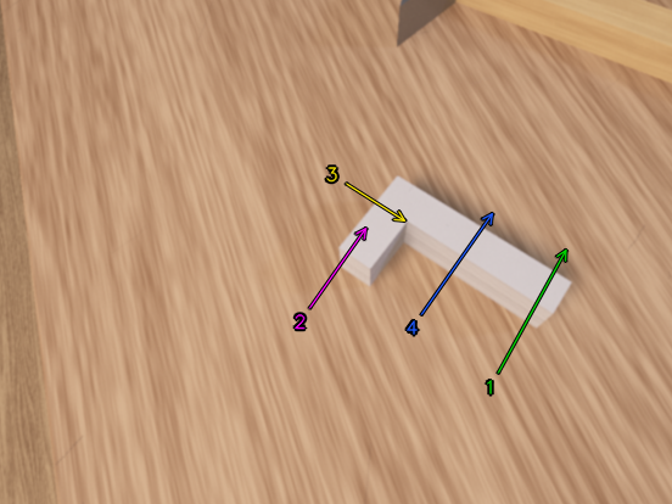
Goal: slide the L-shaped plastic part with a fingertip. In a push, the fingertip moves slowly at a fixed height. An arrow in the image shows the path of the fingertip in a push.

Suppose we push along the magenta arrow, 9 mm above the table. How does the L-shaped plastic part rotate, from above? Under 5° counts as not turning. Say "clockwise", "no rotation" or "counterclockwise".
clockwise
